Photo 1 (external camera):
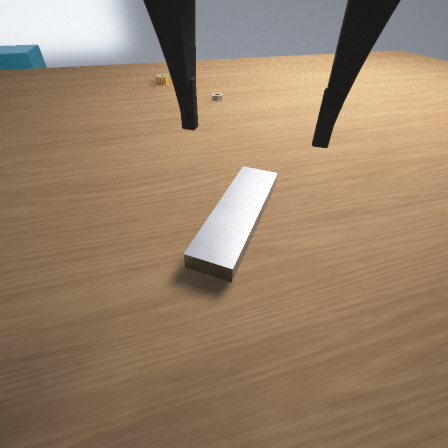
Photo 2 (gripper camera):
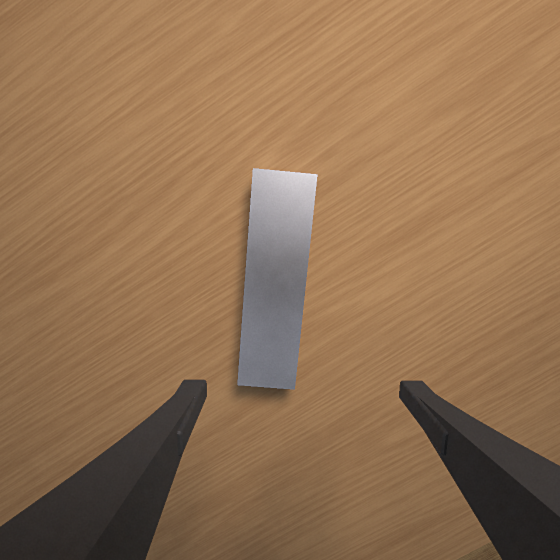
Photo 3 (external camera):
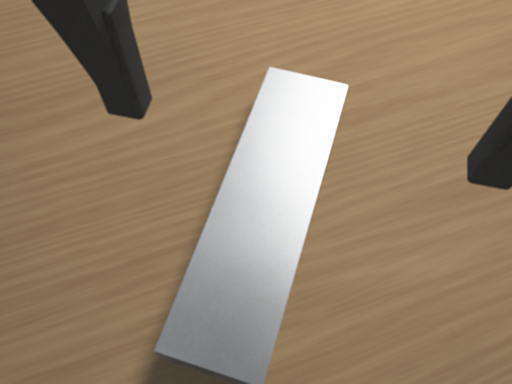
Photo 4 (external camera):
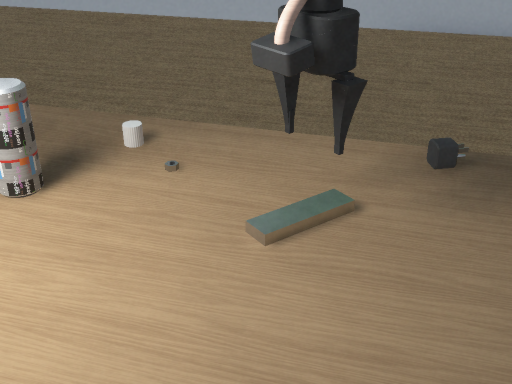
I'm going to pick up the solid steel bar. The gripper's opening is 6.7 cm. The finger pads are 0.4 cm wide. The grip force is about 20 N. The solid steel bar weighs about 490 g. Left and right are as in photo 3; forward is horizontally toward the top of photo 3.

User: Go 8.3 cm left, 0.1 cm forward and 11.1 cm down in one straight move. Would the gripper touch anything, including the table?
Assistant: Yes
